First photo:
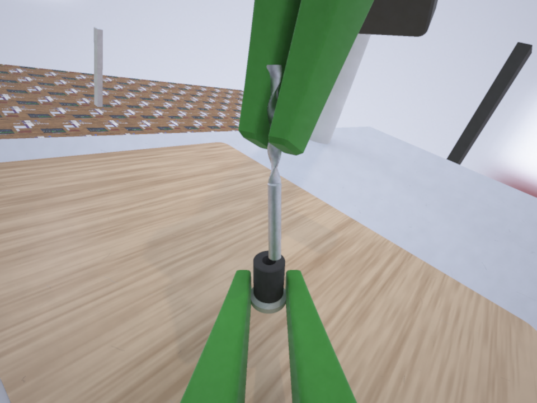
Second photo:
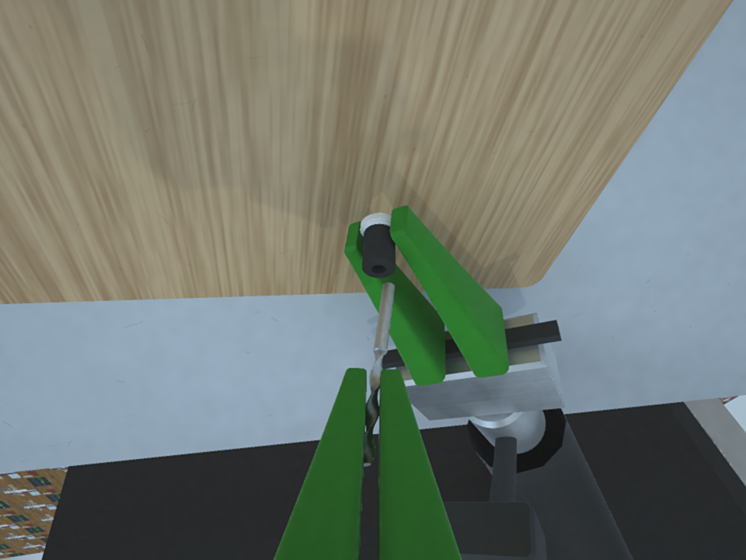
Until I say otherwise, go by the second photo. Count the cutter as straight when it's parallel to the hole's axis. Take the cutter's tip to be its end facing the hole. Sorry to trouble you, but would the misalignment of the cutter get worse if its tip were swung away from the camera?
Yes
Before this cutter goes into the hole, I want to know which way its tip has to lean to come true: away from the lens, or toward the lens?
Toward the lens
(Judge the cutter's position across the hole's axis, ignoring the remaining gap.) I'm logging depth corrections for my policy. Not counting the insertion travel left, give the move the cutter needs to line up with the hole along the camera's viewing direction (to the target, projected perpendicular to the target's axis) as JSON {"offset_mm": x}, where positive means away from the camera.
{"offset_mm": -3.3}
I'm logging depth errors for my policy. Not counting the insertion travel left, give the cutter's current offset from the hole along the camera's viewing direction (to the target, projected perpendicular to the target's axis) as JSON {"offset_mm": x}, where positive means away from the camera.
{"offset_mm": 3.3}
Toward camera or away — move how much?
3.3 mm toward the camera.
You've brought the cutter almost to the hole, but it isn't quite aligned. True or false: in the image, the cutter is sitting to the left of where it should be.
False
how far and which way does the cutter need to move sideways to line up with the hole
4.1 mm left
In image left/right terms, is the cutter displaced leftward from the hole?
No
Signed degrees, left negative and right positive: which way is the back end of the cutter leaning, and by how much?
-5.7°
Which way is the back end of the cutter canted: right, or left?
It's canted left.
